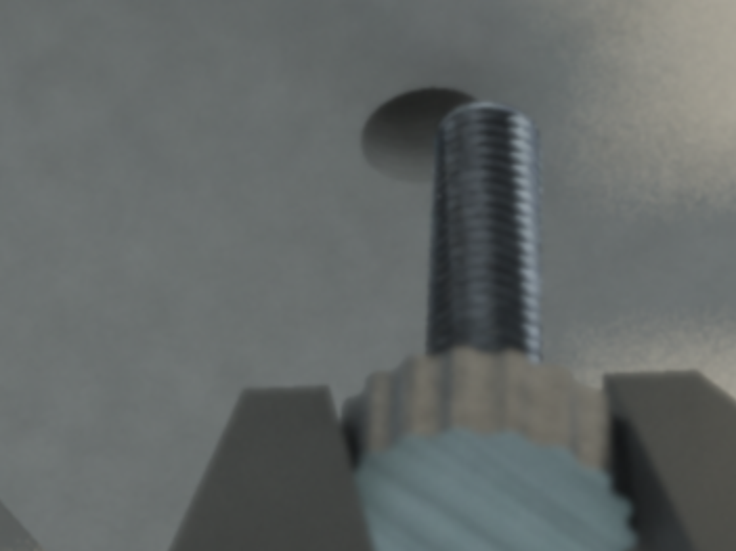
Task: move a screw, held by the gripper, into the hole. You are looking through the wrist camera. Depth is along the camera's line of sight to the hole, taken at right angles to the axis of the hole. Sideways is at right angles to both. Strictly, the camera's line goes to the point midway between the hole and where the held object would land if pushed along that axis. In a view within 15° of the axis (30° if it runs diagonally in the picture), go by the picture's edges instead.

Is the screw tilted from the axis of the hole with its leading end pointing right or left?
right
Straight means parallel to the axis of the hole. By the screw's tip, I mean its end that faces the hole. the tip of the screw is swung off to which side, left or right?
right
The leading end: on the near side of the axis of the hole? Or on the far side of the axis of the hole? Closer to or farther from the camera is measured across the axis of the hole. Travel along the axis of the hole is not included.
near side
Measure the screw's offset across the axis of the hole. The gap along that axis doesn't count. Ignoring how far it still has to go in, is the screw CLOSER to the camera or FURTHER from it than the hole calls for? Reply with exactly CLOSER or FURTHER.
CLOSER
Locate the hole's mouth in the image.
[426, 135]
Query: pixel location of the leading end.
[487, 136]
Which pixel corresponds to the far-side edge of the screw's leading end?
[496, 173]
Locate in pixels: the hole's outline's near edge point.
[413, 89]
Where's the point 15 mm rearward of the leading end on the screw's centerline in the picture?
[483, 370]
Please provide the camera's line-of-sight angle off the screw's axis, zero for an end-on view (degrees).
42.4°
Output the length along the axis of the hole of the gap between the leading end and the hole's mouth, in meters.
0.0018 m
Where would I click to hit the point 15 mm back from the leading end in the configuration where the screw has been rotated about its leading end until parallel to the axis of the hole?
[552, 374]
